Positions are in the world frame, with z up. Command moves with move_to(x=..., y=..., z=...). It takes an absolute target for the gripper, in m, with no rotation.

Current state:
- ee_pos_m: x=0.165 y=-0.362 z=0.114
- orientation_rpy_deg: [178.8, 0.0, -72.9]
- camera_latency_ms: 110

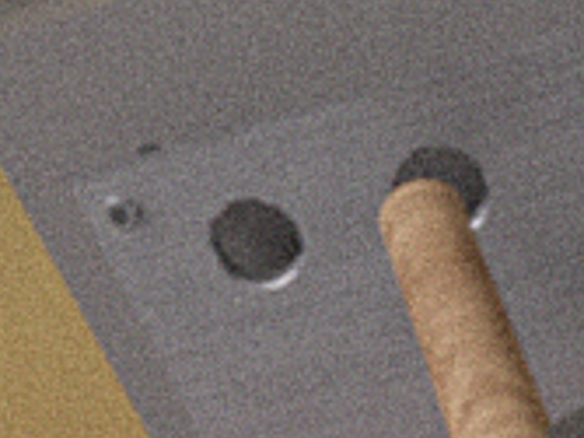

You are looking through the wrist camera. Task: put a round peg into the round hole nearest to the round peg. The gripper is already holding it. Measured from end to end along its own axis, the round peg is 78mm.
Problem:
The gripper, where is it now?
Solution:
x=0.165 y=-0.362 z=0.114
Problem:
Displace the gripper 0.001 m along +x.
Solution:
move_to(x=0.166, y=-0.362, z=0.114)
